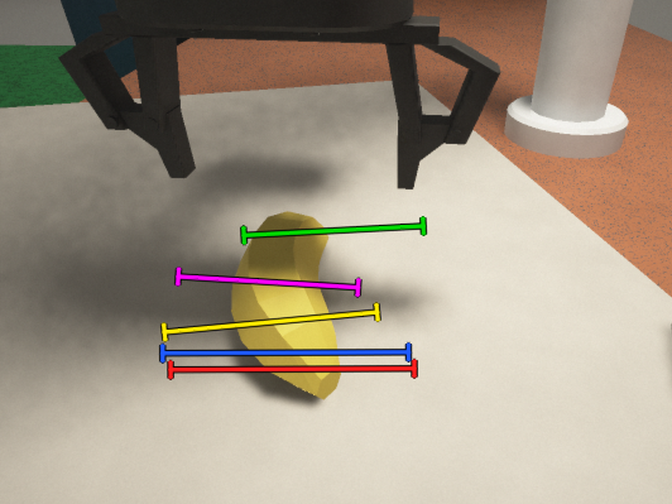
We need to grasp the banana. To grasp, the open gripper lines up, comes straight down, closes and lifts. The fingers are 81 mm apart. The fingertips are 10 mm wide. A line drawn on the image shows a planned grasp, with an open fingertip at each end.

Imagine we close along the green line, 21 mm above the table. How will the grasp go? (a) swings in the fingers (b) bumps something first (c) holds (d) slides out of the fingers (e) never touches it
d
